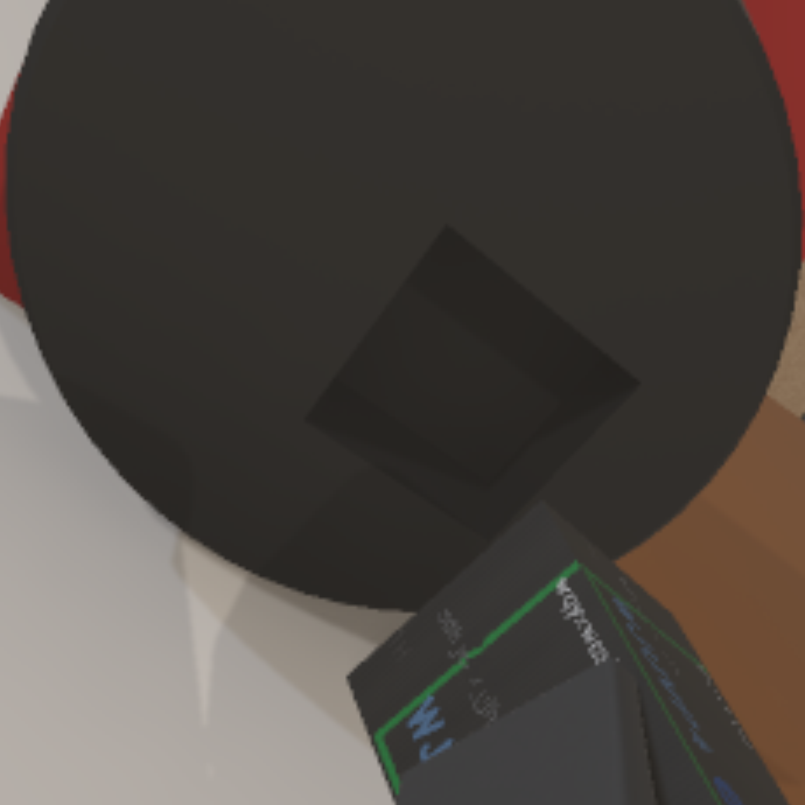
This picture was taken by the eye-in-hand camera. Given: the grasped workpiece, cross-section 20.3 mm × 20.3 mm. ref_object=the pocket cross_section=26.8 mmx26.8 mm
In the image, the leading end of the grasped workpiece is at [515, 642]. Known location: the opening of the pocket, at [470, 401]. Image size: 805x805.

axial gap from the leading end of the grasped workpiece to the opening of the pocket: 0.0465 m
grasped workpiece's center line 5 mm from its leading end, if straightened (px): [517, 685]

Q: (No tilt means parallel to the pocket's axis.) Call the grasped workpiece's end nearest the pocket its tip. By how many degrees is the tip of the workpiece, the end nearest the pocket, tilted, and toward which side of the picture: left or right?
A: 19° to the left

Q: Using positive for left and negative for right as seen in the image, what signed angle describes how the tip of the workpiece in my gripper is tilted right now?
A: 19°
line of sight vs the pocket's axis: 31°

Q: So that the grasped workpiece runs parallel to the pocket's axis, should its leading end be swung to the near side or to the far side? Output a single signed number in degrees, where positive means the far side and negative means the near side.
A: 6

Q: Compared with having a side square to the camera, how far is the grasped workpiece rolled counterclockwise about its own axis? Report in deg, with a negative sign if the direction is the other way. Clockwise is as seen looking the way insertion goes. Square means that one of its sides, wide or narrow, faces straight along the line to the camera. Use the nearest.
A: 19
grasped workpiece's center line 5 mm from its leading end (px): [537, 686]

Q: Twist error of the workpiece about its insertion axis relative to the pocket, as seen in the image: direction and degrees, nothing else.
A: clockwise 12°

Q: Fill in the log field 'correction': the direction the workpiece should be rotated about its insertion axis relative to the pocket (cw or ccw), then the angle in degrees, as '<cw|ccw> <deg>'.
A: ccw 12
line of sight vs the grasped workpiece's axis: 51°
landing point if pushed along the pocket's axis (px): [503, 346]

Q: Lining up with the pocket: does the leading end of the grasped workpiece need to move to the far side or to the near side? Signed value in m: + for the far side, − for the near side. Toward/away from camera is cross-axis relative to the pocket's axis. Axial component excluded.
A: 0.0063
